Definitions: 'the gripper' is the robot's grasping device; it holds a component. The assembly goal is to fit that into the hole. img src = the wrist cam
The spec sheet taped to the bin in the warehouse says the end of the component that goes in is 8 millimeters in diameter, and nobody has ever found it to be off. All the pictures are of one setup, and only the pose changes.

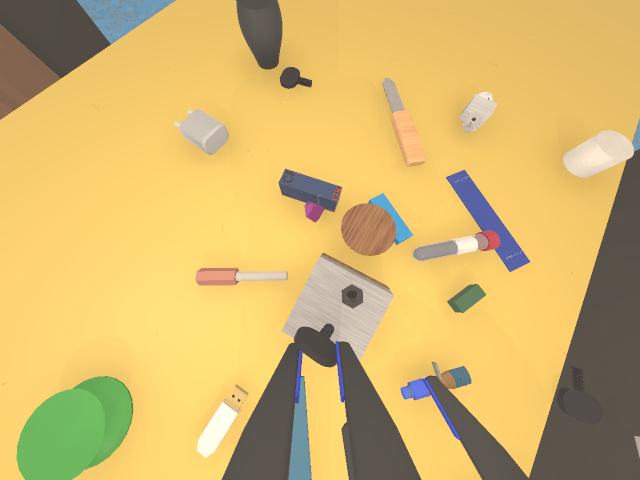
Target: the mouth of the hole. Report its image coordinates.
(352, 296)
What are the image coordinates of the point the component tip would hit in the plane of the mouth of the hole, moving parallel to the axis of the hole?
(329, 328)

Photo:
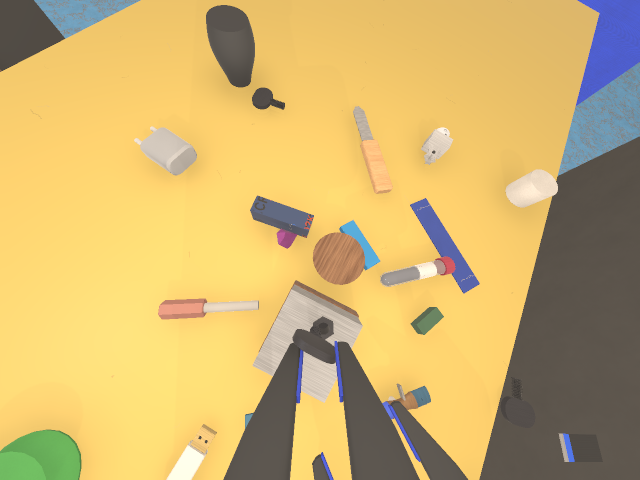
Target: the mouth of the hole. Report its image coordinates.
(323, 328)
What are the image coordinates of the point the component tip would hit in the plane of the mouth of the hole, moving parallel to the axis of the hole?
(315, 329)
